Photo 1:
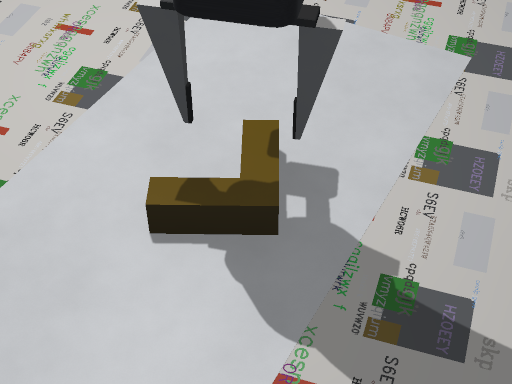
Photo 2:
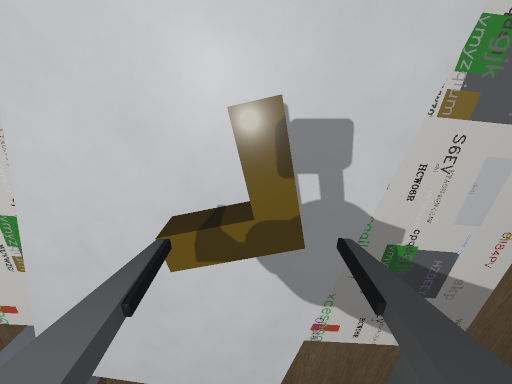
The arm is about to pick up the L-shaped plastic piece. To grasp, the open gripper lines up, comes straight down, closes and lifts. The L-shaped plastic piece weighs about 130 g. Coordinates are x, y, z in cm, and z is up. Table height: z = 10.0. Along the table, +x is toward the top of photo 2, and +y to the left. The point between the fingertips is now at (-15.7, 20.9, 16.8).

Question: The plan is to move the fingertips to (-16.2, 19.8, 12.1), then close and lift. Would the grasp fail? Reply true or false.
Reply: false

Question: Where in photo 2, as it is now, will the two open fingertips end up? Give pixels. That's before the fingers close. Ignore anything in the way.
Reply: (214, 207) and (325, 207)

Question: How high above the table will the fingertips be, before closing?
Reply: 2.1 cm
